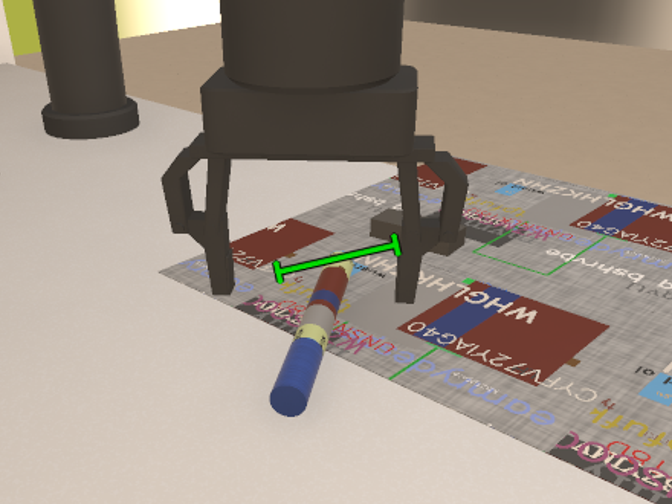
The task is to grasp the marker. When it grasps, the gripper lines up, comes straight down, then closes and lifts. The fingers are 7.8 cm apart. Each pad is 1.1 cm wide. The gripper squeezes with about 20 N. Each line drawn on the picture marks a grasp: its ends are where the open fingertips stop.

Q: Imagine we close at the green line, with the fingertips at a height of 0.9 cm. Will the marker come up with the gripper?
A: No
